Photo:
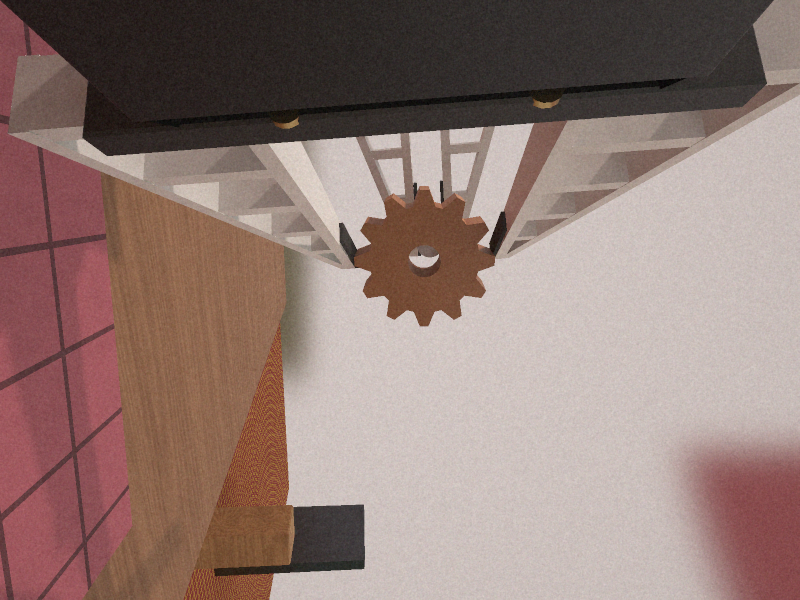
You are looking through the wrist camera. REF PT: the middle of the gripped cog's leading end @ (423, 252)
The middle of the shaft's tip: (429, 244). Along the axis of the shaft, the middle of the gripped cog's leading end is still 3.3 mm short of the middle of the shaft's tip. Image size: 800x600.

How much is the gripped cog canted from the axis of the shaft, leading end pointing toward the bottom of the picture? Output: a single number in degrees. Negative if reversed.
-7
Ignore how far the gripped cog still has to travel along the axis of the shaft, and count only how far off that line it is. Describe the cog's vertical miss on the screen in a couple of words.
Too far down
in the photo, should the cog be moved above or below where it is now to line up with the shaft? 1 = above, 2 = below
1
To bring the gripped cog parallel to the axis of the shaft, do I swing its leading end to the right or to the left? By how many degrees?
right, 3 deg
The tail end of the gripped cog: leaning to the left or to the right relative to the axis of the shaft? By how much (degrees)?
right, 3 deg
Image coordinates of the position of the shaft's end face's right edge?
(443, 244)
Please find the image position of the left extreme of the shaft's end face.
(416, 244)
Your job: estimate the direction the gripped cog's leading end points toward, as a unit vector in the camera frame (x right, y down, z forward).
[0.02, -0.33, 0.95]
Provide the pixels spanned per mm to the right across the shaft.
2.8
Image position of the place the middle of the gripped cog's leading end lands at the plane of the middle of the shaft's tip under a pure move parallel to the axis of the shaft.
(424, 251)
